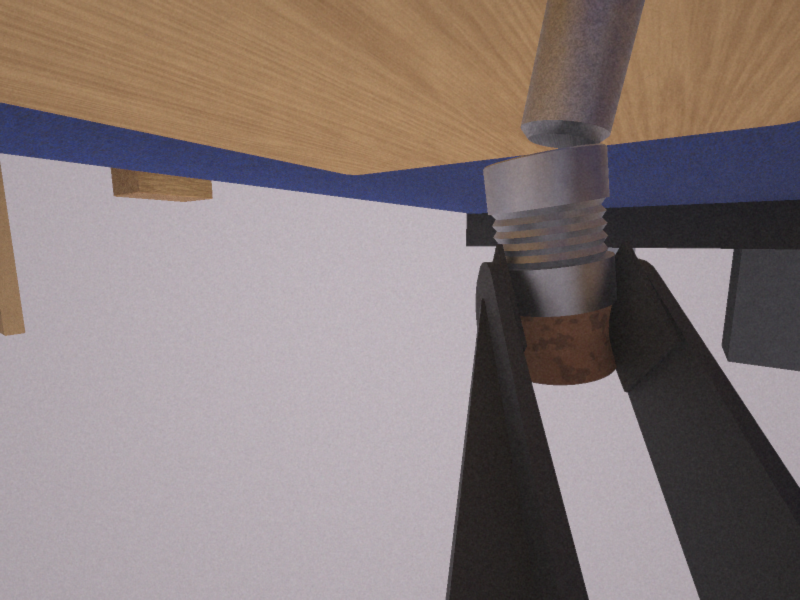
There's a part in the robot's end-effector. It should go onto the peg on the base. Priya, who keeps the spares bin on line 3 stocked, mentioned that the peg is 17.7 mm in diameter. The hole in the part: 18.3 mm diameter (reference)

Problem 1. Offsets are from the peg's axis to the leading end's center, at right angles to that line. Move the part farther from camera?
Yes
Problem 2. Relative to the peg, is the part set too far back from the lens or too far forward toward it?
Too far forward toward the lens, 1.4 mm.
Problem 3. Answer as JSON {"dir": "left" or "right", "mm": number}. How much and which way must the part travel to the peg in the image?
{"dir": "right", "mm": 3.2}
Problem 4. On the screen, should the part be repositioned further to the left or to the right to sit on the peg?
It should be repositioned further to the right.
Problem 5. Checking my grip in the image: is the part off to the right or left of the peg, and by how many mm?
Left, 3.2 mm
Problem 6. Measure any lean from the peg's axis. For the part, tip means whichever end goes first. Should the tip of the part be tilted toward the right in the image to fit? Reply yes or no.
yes
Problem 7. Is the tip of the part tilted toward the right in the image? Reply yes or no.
no
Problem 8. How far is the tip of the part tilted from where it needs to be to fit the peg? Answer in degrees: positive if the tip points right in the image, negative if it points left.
-17°
